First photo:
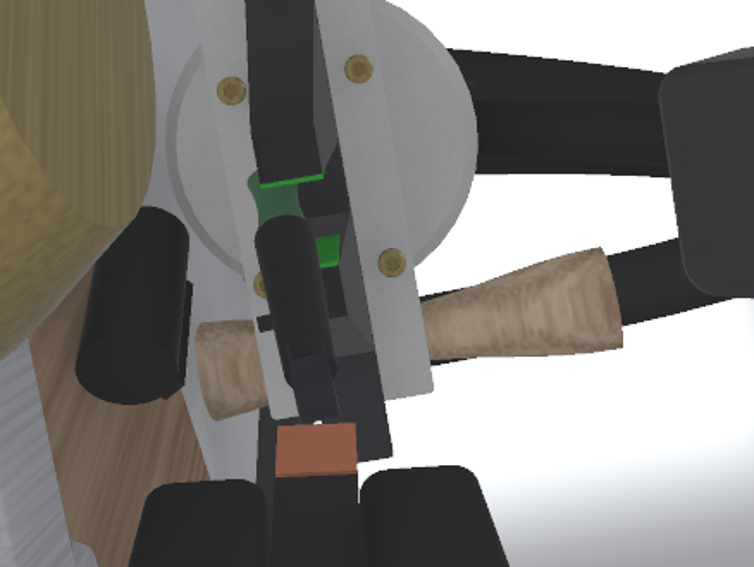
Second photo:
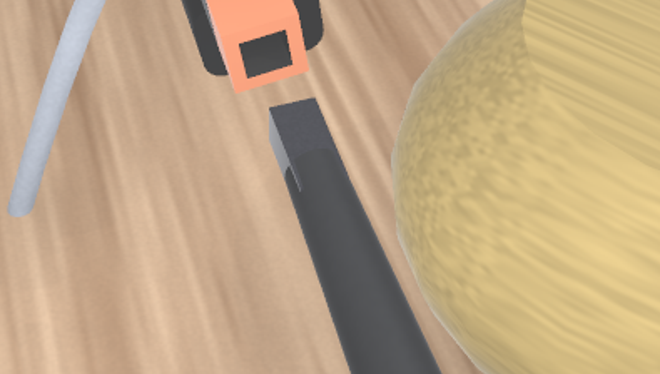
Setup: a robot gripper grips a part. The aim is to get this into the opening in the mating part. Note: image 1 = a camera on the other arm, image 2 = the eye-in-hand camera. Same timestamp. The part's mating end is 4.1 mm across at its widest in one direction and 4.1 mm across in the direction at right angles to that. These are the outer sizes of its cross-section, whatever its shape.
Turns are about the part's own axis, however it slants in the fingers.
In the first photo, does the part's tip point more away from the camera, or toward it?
Toward
